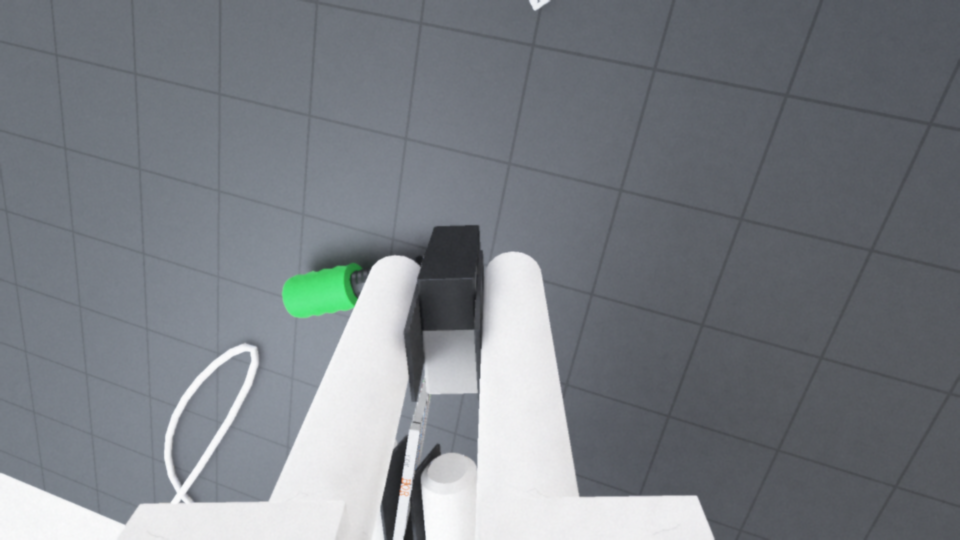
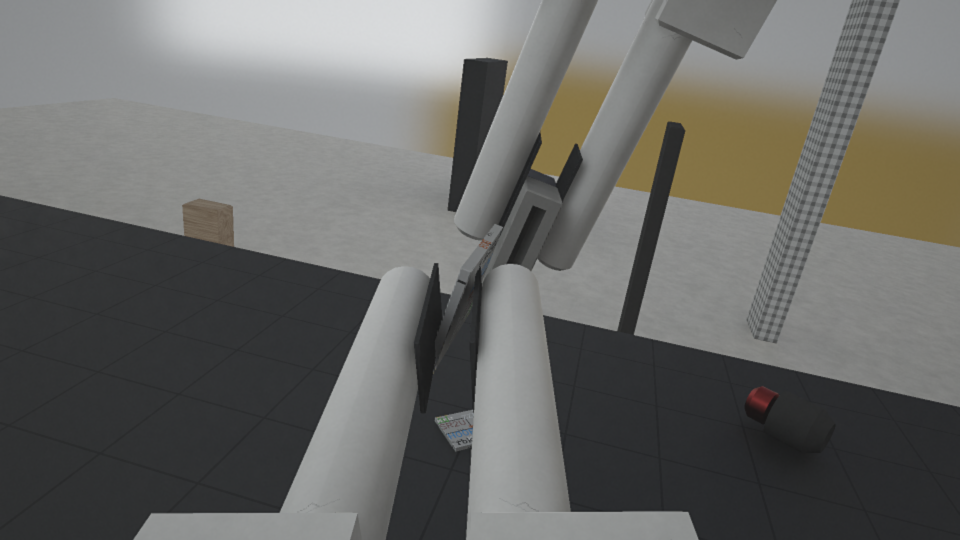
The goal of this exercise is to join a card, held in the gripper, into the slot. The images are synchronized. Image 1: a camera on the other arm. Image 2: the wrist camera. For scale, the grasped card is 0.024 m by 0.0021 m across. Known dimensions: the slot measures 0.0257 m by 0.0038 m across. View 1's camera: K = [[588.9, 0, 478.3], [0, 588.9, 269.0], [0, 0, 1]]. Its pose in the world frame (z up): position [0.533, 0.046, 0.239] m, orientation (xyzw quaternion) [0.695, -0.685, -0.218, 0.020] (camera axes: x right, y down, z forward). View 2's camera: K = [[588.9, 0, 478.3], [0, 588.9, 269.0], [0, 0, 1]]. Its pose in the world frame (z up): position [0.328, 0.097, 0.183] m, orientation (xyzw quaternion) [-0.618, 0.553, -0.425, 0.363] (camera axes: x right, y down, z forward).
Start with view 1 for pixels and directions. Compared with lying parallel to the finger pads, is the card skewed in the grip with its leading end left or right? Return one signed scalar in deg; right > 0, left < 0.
11
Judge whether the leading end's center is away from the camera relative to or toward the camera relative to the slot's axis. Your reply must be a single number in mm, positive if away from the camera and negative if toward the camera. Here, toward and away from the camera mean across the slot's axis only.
4
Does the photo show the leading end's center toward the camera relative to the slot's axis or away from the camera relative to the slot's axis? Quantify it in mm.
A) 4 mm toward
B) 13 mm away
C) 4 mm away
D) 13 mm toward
C
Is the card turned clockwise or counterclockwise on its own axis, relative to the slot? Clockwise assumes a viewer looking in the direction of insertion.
counterclockwise
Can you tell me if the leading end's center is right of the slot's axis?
no
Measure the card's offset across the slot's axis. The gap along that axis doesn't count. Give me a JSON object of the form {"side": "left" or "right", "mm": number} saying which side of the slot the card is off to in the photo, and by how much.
{"side": "left", "mm": 9}
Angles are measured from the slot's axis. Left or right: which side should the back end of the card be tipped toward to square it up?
Right
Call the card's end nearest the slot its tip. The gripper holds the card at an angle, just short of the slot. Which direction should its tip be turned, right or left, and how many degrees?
Left, 12 degrees
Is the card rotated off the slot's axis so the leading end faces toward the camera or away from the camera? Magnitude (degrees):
1° toward
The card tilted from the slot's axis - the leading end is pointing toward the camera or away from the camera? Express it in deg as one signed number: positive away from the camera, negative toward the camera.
-1
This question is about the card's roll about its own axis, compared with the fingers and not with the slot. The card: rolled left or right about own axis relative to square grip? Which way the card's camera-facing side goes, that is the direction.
right
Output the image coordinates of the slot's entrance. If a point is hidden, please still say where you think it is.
[458, 352]
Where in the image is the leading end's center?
[423, 398]
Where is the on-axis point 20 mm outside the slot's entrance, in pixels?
[463, 429]
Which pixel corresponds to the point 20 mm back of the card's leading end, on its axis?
[412, 467]
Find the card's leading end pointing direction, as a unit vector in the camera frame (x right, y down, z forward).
[0.16, -0.92, -0.36]
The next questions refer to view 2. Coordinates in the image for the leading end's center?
[482, 269]
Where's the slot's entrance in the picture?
[519, 251]
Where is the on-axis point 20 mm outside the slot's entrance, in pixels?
[522, 283]
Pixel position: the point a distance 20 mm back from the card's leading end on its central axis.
[461, 300]
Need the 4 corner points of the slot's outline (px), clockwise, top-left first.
[532, 205], [546, 210], [507, 294], [494, 289]
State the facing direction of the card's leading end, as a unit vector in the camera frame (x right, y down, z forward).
[0.22, -0.33, 0.92]
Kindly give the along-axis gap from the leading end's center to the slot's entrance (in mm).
13
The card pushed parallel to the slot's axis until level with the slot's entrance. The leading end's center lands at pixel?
[483, 248]
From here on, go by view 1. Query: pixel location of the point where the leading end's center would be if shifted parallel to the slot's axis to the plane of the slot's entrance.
[418, 347]
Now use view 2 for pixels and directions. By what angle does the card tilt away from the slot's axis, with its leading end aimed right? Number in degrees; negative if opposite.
11
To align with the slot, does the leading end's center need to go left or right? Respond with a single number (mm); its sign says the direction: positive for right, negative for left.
10
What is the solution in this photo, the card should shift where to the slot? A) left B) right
B
